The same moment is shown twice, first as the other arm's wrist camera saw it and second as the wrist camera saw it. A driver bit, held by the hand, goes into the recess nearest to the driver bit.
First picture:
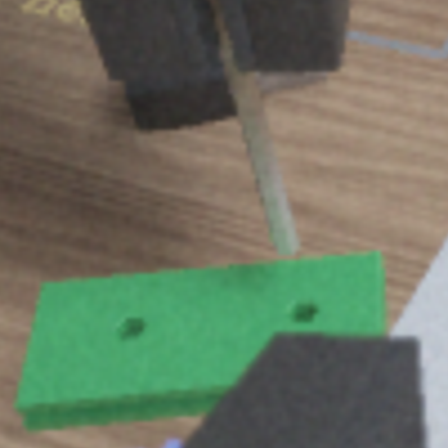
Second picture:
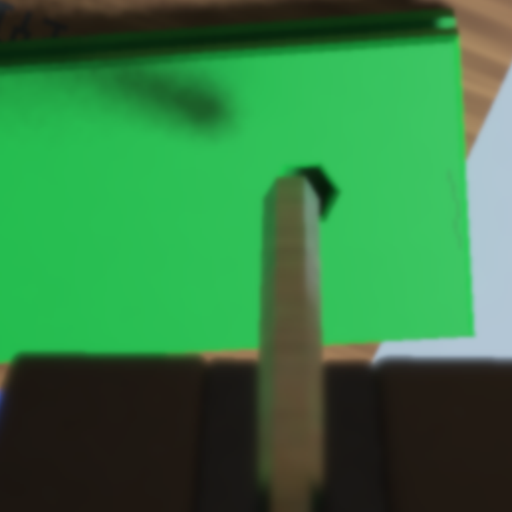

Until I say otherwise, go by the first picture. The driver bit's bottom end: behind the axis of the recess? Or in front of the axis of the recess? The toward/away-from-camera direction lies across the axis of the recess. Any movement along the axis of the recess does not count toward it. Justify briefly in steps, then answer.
The first picture: leading end at x=287, y=248, recess at x=302, y=310
The second picture: leading end at x=290, y=197, recess at x=304, y=193
Let g be the gap along the axis, d the offset away from the first picture's camera, and s the offset to the right in the first picture
s ≈ 0.1 mm
In the first picture it looks 8.6 mm out along the axis: 0.68 g + 0.74 d = 8.6
In the second picture it looks 0.2 mm out along the axis: 0.37 g - 0.89 d - 0.26 s = 0.2
Solving: g = 8.9 mm, d = 3.4 mm
So: Behind

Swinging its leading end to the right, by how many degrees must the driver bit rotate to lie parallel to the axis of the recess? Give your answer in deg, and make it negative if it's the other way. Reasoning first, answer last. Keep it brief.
Leading end at x=287, y=248
30 mm back along its center line: x=242, y=79
If it were straight, that would be at x=243, y=76
The difference has a component of 1.4 px to the left
At about 8.56 px/mm, that's 1.4 / 8.56 = 0.2 mm
Its rear end leans asin(0.2 / 30) = 0° that way
So: 0

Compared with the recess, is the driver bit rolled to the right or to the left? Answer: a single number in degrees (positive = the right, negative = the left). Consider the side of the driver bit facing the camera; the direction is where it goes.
-4

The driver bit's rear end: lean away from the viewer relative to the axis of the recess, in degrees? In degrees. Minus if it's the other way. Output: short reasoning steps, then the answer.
If it were straight, the driver bit would be seen about 45° from end-on
It's seen about 44° from end-on
Its rear end leans 45 - 44 = 1° toward the viewer, so its leading end points away from the viewer
So: -1
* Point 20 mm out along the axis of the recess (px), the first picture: x=275, y=207
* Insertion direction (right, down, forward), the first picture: [0.03, 0.72, 0.70]
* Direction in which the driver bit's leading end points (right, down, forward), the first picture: [0.03, 0.70, 0.71]
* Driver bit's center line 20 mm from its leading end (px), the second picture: x=290, y=341
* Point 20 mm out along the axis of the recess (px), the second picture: x=306, y=321
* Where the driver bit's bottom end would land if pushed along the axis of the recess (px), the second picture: x=290, y=147
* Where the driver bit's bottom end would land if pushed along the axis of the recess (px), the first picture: x=298, y=292

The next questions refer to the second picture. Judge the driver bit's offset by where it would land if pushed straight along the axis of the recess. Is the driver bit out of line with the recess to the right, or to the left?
left

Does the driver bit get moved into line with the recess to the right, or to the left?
right
